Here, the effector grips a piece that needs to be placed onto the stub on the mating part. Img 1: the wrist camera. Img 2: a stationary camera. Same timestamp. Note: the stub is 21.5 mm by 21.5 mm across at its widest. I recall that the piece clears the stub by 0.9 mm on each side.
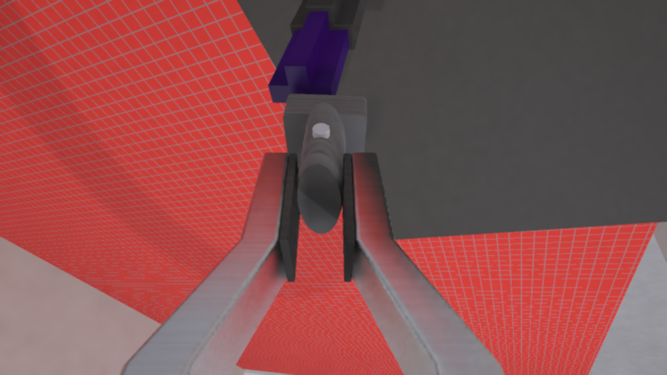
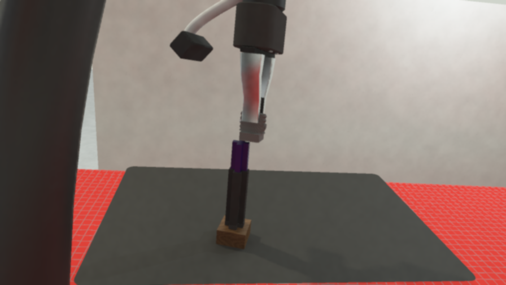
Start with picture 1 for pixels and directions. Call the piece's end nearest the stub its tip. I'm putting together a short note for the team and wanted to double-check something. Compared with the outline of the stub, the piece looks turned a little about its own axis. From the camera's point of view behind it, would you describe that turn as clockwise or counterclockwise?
Clockwise

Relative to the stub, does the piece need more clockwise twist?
No.

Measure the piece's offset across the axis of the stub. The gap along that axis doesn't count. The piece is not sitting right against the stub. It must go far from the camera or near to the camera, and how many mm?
Near to the camera, by 7.4 mm.

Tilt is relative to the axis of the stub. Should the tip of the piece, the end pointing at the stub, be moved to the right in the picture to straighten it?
Yes

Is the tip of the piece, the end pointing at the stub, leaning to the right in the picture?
No

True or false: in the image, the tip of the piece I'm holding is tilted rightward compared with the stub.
False

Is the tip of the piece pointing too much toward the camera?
No

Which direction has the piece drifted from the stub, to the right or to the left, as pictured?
It has drifted to the right.

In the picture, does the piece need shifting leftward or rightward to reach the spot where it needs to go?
It needs shifting leftward.
